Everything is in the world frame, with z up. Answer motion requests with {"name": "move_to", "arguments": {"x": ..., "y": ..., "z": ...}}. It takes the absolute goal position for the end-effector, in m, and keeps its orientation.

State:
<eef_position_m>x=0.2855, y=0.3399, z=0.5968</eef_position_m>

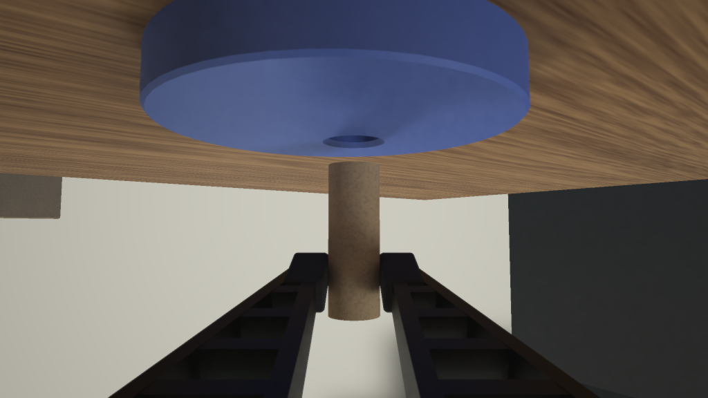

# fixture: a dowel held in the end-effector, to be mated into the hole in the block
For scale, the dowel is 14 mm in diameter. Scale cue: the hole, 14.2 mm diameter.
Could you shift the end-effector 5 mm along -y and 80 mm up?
{"name": "move_to", "arguments": {"x": 0.2855, "y": 0.3349, "z": 0.6768}}
